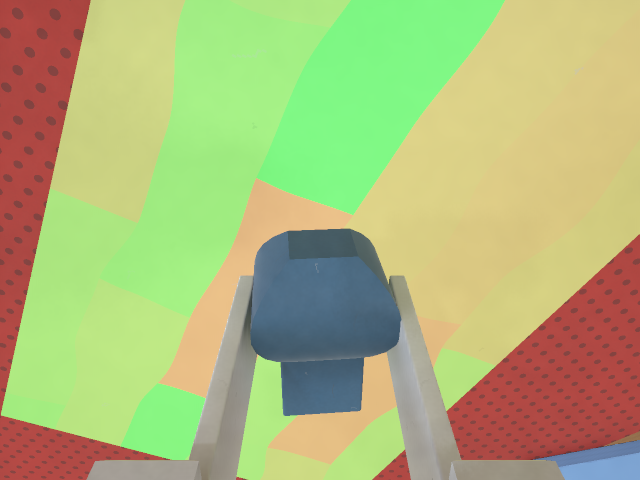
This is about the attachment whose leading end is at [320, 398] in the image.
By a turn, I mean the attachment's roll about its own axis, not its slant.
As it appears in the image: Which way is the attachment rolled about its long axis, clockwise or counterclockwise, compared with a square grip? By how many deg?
5° counterclockwise
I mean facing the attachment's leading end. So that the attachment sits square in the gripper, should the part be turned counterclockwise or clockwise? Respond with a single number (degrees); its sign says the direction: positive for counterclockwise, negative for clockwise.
5
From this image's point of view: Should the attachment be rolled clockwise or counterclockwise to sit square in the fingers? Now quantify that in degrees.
5° clockwise
